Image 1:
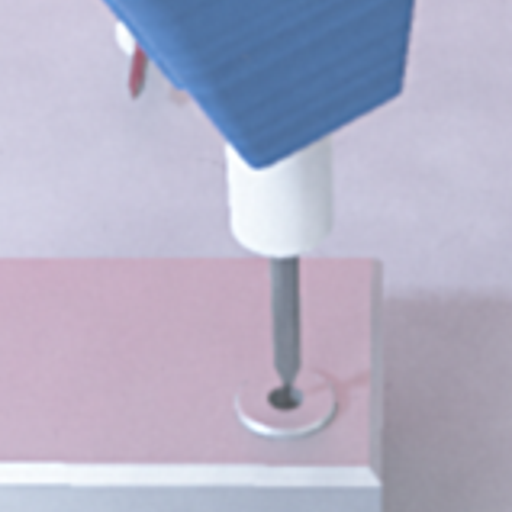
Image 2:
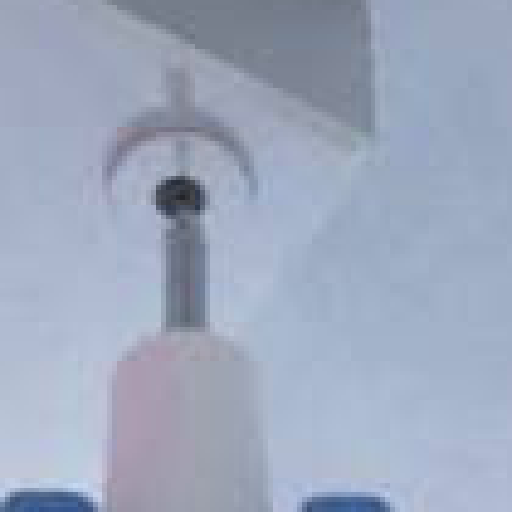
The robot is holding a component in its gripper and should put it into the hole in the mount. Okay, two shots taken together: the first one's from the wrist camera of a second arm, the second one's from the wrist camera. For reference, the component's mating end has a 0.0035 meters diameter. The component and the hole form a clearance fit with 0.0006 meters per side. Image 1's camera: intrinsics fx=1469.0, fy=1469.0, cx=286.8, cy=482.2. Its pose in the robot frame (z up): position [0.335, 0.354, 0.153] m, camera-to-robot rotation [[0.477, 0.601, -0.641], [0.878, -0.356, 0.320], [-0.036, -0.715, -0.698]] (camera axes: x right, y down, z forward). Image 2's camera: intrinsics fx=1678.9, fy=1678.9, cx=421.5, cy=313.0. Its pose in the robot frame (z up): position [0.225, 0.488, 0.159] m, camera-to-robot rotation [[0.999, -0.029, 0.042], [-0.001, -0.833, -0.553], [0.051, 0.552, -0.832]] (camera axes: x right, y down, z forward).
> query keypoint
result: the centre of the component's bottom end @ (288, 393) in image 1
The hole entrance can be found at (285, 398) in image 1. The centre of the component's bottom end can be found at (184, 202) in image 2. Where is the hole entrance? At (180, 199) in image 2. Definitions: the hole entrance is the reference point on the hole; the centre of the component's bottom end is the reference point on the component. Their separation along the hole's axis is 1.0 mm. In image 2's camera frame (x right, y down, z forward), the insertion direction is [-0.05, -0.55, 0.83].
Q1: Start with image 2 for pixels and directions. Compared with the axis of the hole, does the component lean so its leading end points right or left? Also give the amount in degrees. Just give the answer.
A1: 4 degrees left
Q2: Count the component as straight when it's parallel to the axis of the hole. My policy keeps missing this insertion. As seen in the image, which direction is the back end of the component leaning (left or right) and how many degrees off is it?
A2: Right, 4 degrees
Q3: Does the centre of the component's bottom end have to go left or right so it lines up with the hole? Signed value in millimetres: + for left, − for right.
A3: 0
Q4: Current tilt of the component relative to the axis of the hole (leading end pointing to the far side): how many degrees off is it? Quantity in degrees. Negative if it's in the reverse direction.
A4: -1
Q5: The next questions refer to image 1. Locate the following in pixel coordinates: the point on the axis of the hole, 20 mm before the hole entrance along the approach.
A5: (279, 267)
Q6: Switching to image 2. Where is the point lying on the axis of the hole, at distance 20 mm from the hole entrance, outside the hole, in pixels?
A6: (162, 328)
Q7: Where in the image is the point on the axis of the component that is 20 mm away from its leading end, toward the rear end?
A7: (185, 338)
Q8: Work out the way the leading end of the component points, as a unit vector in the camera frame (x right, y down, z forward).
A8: [-0.12, -0.57, 0.81]
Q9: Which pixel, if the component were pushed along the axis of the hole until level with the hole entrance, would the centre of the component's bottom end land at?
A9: (185, 196)
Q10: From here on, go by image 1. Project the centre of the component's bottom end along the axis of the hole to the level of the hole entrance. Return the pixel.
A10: (289, 399)
